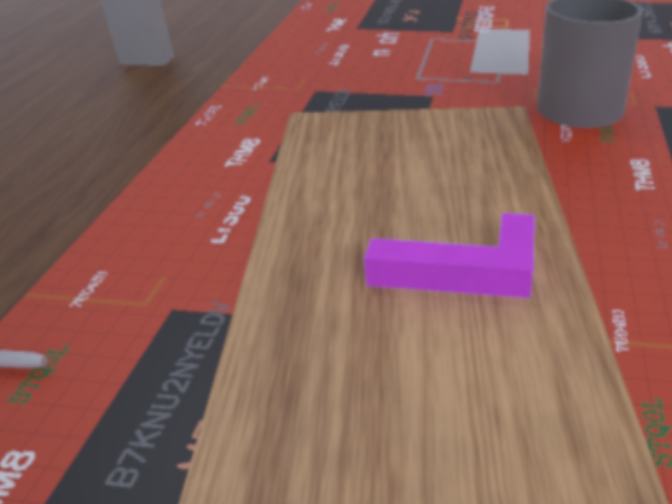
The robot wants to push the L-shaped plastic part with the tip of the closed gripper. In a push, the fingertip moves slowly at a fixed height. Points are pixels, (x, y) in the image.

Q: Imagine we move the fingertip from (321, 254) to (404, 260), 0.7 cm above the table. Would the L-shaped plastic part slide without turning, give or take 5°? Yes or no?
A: Yes
